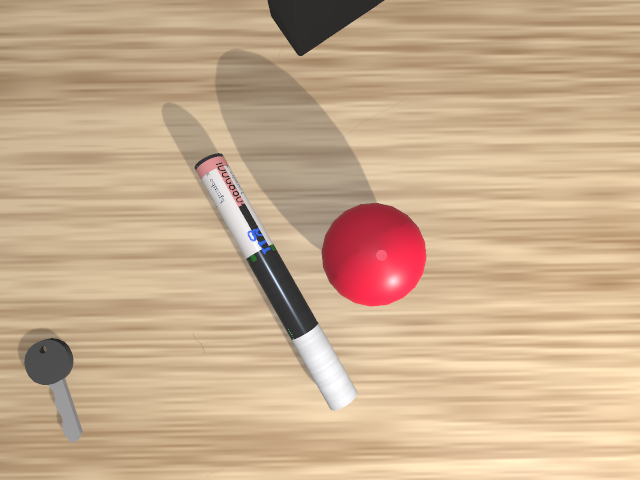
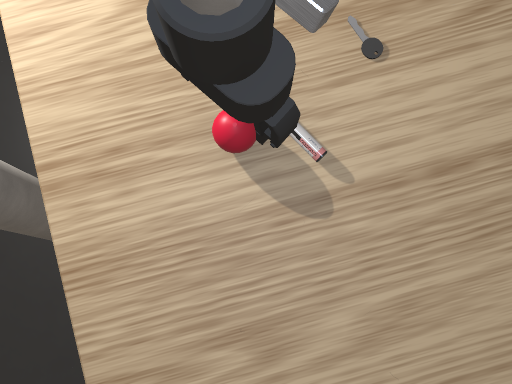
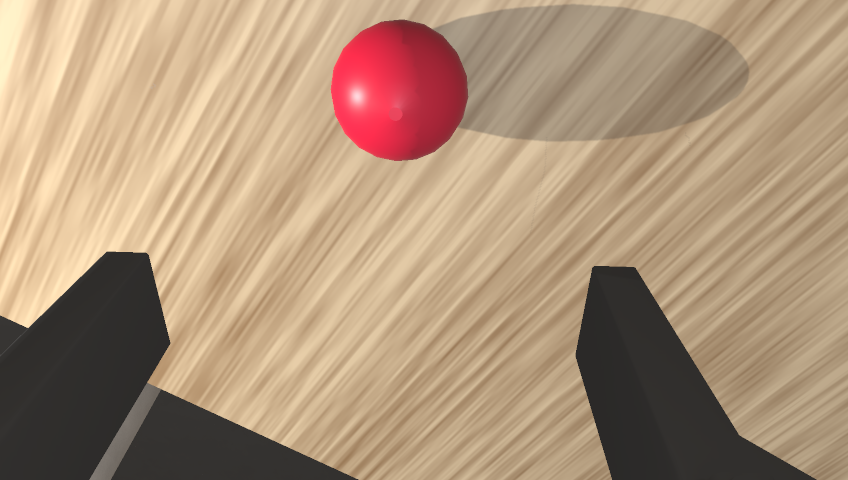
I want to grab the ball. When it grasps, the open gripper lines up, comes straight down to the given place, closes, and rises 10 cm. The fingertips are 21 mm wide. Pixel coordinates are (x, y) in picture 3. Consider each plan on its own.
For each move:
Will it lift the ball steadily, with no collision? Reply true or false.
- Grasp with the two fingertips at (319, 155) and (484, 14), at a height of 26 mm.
true
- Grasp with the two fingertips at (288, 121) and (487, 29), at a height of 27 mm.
true
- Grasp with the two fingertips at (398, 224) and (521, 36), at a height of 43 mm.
false
